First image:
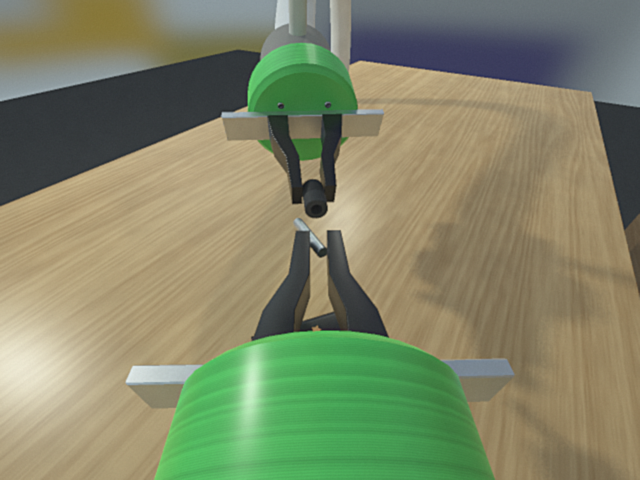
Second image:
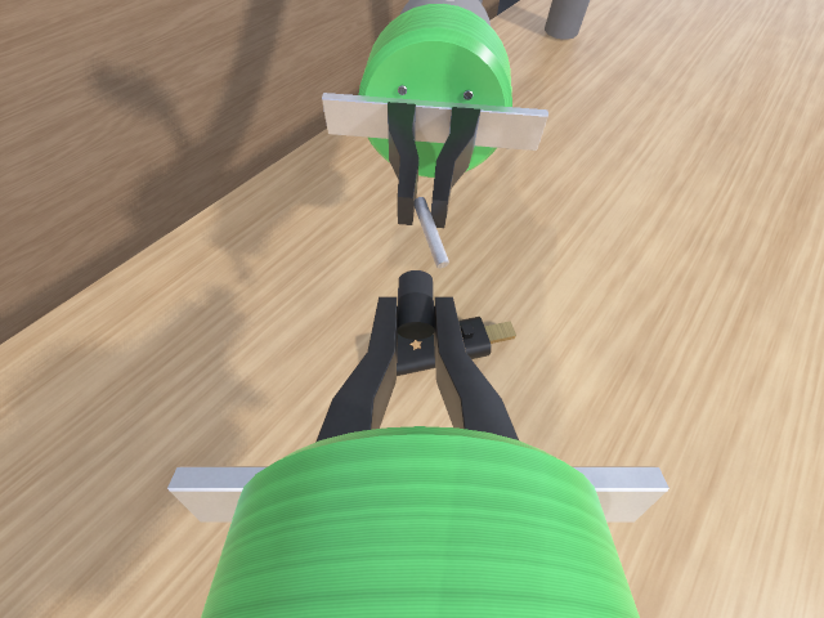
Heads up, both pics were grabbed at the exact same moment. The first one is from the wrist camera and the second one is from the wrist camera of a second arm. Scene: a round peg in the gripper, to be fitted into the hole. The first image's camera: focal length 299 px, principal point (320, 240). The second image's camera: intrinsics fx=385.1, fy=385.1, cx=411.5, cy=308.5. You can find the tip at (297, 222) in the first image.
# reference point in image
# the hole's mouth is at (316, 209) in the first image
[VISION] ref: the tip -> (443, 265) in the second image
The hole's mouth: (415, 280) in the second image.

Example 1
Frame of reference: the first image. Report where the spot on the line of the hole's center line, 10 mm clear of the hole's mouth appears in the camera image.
(318, 219)
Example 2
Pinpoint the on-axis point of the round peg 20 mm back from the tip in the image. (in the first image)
(311, 238)
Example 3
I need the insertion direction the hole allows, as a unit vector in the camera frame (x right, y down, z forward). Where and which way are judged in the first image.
[-0.12, -0.66, 0.74]
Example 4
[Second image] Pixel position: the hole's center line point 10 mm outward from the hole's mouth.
(415, 261)
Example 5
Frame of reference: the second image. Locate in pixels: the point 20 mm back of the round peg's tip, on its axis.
(428, 227)
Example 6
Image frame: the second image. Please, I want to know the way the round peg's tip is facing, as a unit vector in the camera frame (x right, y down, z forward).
[0.29, 0.89, -0.34]
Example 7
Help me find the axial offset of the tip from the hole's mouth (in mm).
9.1
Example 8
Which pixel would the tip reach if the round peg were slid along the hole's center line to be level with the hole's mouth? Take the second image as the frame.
(443, 282)
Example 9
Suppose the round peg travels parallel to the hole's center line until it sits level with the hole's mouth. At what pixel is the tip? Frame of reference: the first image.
(296, 213)
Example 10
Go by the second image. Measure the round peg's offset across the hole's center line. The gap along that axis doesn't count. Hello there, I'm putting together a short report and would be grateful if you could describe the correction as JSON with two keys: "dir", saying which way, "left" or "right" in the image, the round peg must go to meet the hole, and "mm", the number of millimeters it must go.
{"dir": "left", "mm": 11.7}
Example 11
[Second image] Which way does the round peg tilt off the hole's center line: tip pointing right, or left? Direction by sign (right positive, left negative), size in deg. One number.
+16
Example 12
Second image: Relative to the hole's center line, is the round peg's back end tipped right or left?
left
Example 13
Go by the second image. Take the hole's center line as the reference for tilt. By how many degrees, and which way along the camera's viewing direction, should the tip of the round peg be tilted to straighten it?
11° toward the camera
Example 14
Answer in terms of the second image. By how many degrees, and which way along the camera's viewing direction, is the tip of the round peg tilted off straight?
11° away from the camera
